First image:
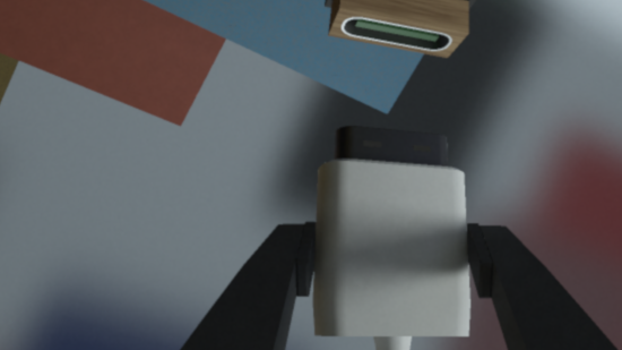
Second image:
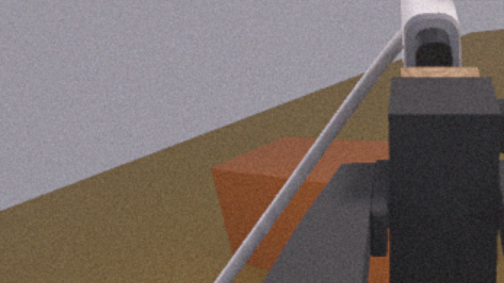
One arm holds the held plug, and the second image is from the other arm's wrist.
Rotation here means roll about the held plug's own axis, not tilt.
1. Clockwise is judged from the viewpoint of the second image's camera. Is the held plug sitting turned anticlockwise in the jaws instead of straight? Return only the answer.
Yes

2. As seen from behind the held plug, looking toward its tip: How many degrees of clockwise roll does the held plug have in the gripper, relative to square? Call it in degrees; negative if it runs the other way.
17

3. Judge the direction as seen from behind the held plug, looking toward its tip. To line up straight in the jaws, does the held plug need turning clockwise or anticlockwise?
Anticlockwise
